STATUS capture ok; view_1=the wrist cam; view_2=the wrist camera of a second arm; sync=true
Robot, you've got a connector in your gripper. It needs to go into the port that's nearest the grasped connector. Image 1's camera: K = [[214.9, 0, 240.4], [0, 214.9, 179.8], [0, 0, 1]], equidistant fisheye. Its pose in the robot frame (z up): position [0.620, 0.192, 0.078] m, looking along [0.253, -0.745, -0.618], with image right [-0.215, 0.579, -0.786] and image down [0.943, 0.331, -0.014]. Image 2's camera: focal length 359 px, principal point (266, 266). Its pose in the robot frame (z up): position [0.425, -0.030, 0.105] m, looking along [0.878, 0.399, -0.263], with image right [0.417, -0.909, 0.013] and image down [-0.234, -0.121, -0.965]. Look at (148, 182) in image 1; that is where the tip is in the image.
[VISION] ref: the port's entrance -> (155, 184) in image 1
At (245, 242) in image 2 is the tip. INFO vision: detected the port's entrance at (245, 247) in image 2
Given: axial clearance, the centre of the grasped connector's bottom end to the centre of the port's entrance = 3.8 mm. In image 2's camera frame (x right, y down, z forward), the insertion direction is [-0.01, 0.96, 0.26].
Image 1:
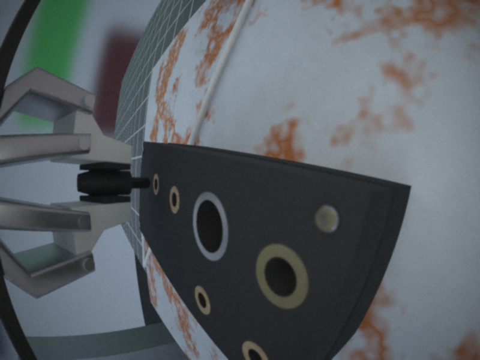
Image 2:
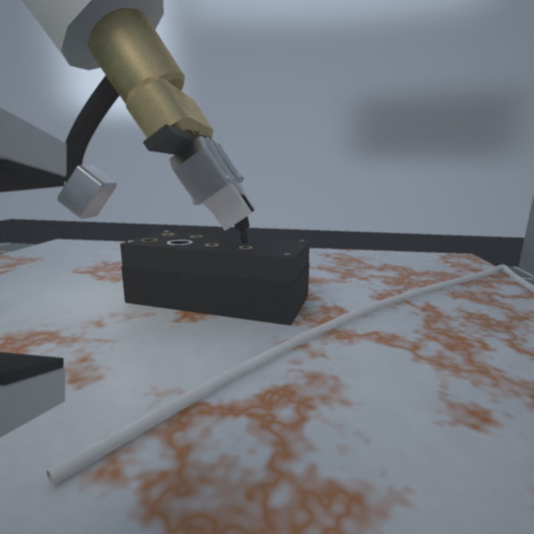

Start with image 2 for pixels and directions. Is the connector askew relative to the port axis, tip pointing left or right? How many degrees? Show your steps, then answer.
Tip at (245, 242)
10 mm back along its center line: (242, 229)
If it were straight, that would be at (245, 229)
The difference has a component of 2.6 px left
At about 1.37 px/mm, that's 2.6 / 1.37 = 1.9 mm
Its back end leans asin(1.9 / 10) = 11° that way, so its tip points right
Answer: Right, 11 degrees
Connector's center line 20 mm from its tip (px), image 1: (110, 182)
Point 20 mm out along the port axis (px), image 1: (116, 183)
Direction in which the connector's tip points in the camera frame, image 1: [0.65, 0.01, 0.76]
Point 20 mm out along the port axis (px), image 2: (245, 220)
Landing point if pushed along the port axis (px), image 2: (245, 247)
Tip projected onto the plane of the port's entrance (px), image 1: (156, 183)
